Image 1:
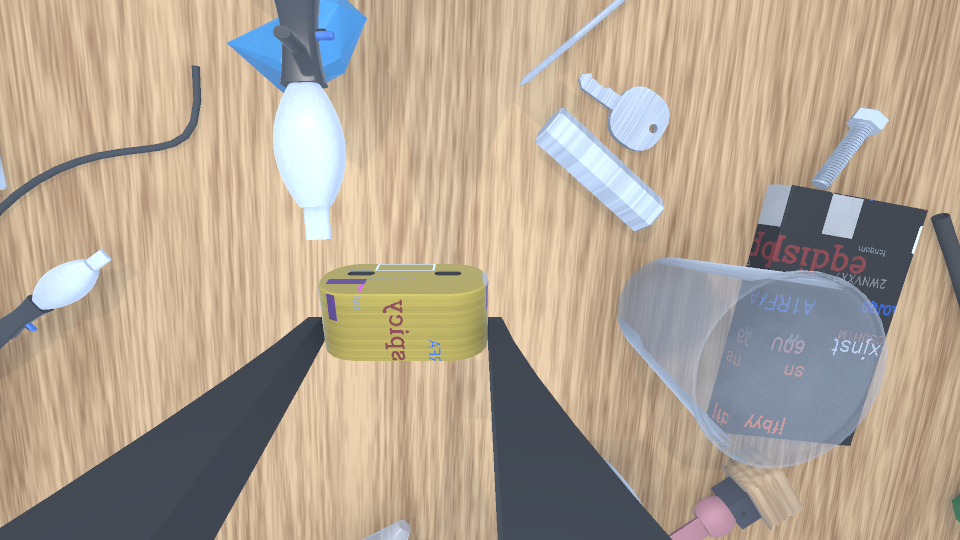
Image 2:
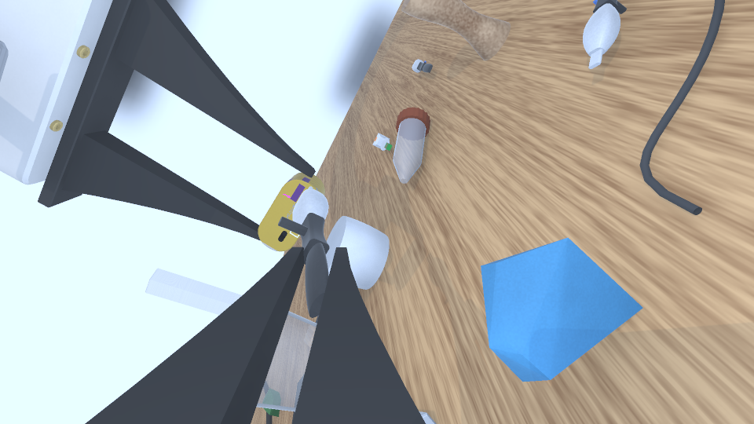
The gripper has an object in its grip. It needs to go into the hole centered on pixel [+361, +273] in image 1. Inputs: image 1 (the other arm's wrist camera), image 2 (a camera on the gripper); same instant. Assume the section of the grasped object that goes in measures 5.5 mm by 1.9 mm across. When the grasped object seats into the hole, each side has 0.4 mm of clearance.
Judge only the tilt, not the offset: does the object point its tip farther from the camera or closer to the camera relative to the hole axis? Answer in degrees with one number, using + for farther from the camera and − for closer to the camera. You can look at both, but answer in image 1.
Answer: -14

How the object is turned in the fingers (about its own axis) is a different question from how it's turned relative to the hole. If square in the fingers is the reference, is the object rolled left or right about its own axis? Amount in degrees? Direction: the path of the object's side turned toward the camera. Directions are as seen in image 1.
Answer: Left, 31 degrees

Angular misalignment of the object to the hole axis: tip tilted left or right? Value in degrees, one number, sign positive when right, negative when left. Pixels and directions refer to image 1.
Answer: -1

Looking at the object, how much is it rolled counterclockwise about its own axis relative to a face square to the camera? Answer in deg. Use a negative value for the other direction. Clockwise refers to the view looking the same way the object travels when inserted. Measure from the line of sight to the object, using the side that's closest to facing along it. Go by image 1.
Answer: -16
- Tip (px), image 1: (319, 239)
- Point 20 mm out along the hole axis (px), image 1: (353, 187)
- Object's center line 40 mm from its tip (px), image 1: (301, 50)
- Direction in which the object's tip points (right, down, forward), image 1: [0.05, 0.99, 0.14]
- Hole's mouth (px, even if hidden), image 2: (304, 202)
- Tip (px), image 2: (308, 191)
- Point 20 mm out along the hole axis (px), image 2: (293, 217)
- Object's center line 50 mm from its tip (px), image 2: (314, 250)
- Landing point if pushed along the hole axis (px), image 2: (312, 186)
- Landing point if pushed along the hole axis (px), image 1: (323, 274)

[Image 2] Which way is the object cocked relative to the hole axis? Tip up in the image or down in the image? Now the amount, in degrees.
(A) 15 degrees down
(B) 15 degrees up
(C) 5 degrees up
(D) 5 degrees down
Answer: C

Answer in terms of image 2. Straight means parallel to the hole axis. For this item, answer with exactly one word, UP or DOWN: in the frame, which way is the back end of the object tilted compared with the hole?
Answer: DOWN
